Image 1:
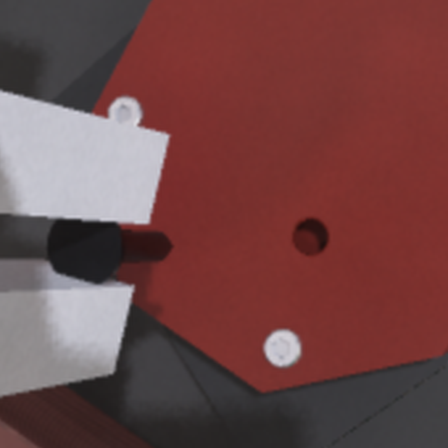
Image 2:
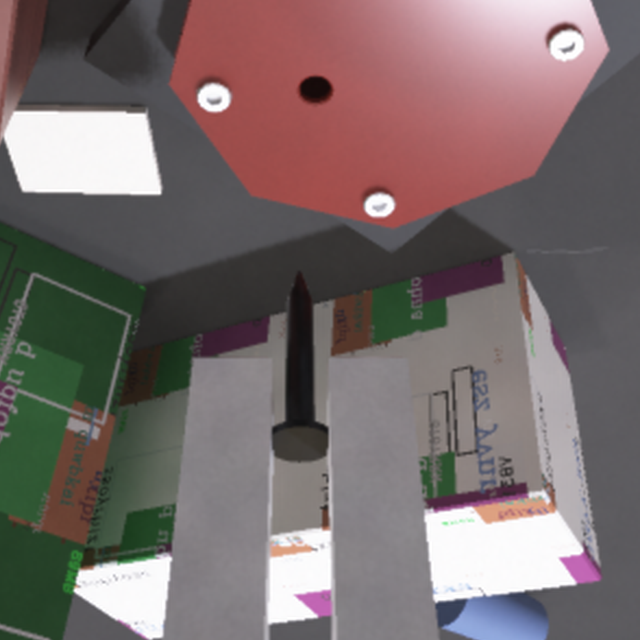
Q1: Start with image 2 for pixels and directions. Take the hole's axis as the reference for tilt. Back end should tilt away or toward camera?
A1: toward
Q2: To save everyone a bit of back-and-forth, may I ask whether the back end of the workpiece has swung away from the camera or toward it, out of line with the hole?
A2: Away
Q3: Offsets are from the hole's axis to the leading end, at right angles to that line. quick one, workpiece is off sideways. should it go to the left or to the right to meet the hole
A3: to the right
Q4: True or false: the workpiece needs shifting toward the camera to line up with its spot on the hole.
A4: False
